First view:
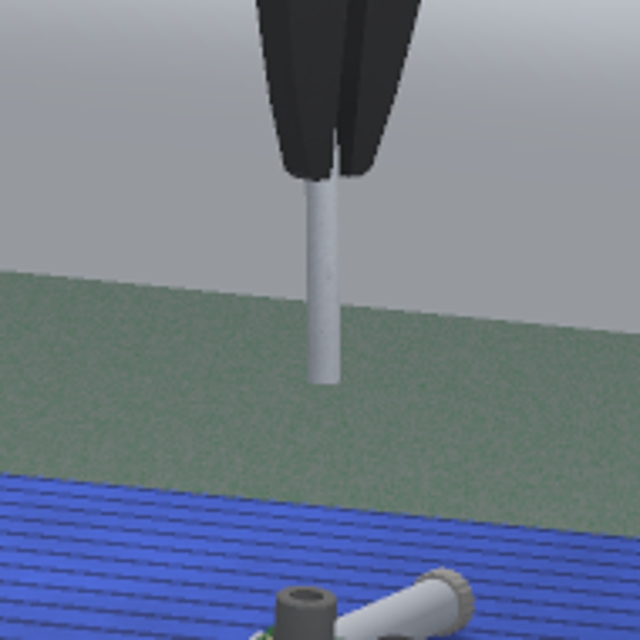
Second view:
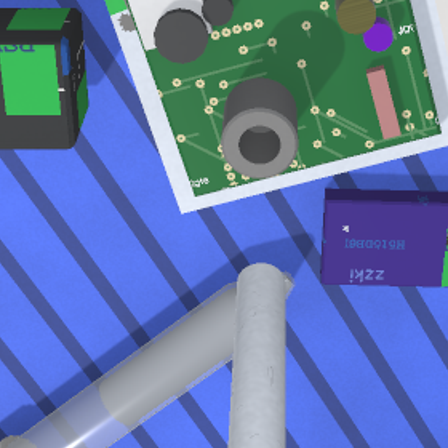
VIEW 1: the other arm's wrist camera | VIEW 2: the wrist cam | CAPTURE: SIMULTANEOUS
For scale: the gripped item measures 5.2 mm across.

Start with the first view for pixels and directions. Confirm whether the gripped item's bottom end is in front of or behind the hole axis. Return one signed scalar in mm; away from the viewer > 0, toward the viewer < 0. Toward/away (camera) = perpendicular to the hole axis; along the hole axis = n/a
-0.7
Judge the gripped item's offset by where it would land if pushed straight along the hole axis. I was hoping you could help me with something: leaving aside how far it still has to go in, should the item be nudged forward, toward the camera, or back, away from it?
back
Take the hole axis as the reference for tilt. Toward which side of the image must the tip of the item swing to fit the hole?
Left
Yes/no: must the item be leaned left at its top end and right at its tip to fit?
no
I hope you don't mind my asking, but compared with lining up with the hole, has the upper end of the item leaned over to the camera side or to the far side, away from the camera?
Far side
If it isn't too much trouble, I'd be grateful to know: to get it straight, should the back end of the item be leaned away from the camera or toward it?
Toward
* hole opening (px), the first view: (307, 595)
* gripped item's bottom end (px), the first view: (324, 381)
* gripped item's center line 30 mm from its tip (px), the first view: (321, 194)
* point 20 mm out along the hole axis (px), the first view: (315, 483)
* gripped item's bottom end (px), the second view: (261, 282)
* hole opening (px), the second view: (259, 145)
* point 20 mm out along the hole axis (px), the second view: (258, 212)
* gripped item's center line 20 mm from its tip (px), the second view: (257, 410)
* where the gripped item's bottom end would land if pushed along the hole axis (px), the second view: (263, 141)
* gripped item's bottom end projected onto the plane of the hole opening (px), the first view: (308, 596)
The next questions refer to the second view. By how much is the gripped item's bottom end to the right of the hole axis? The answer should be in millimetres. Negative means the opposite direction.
0.4
